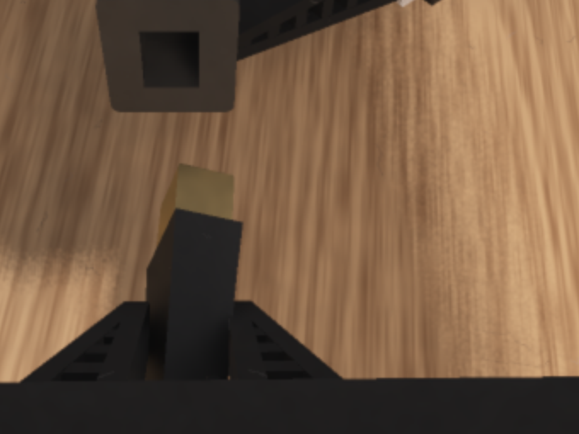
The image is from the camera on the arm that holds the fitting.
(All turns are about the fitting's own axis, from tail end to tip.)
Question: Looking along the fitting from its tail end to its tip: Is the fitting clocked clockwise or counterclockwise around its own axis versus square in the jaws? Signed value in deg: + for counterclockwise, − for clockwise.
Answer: -16.1
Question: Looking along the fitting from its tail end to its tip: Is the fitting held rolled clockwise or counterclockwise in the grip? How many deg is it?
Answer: clockwise, 16.1°
